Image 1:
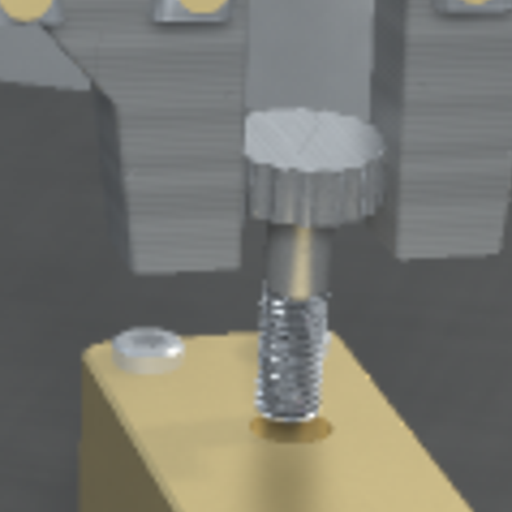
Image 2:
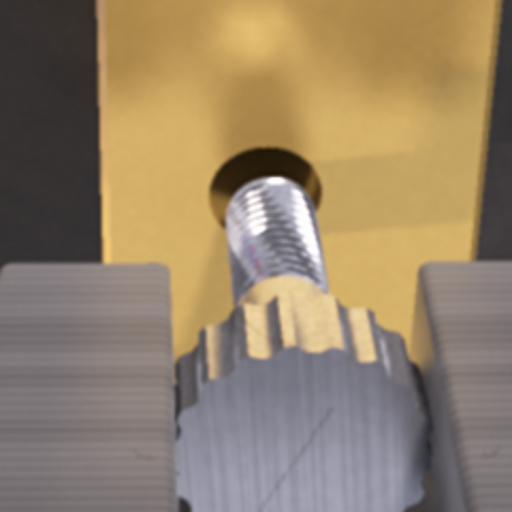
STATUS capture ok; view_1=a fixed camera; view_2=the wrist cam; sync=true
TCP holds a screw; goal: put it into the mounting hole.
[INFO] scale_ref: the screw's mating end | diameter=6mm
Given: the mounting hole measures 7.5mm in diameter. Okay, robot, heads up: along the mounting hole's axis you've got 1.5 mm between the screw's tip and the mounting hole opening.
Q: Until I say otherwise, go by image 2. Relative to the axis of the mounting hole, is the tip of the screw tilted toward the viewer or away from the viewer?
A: away
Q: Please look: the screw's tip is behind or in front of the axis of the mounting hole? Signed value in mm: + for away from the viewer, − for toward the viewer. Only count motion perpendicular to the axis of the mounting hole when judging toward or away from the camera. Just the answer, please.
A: 1
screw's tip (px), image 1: (287, 409)
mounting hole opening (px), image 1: (291, 427)
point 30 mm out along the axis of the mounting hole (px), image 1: (304, 110)
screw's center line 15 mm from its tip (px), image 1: (297, 257)
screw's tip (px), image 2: (270, 214)
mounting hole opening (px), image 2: (265, 195)
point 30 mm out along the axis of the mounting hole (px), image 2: (302, 502)
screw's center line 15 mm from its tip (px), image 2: (287, 341)
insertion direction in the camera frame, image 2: [-0.02, -0.54, 0.84]
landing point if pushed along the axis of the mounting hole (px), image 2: (268, 202)
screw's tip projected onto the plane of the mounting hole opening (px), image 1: (286, 425)
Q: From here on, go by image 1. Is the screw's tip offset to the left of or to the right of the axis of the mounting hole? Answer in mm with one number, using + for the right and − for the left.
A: 0
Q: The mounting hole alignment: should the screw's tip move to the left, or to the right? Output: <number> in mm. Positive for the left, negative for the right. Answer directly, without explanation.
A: 0
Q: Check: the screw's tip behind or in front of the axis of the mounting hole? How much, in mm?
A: 0 mm
